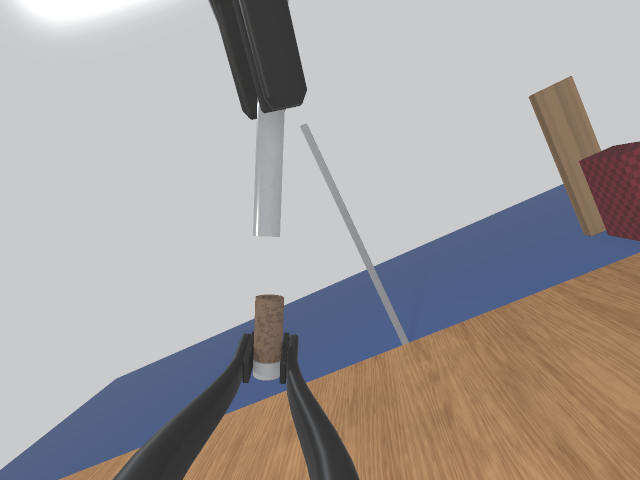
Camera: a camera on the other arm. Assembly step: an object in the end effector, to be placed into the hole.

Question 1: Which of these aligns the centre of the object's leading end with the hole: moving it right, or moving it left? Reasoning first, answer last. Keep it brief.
Tip at (266, 236), hole at (269, 297)
Gap along the axis ≈ 22.3 mm
Pushed straight in, it lands at (262, 352)
Its miss has a component of 5.0 px left
Scale that way ≈ 3.75 px/mm
Offset = 5.0 / 3.75 = 1.3 mm
So: Right
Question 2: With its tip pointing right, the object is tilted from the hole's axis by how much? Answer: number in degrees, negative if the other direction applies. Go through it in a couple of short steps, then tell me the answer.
Tip at (266, 236)
20 mm back along its center line: (270, 130)
If it were straight, that would be at (270, 130)
The difference has a component of 0.1 px right
At about 5.37 px/mm, that's 0.1 / 5.37 = 0.0 mm
Its rear end leans asin(0.0 / 20) = 0° that way
So: 0
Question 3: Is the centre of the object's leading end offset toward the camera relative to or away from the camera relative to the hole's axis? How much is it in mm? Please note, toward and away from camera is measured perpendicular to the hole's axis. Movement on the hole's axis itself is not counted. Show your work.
Tip at (266, 236), hole at (269, 297)
Gap along the axis ≈ 22.3 mm
Pushed straight in, it lands at (262, 352)
Its miss has a component of 50.6 px toward the camera
Scale that way ≈ 0.93 px/mm
Offset = 50.6 / 0.93 = 54.4 mm
So: Toward, 54.4 mm
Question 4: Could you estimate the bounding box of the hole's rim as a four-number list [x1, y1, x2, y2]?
[261, 295, 277, 298]
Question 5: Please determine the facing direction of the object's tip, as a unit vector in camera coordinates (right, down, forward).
[-0.04, 1.00, 0.03]
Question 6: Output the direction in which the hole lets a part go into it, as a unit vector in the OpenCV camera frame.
[-0.04, 1.00, 0.03]
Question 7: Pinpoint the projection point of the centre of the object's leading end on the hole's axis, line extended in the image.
(272, 233)
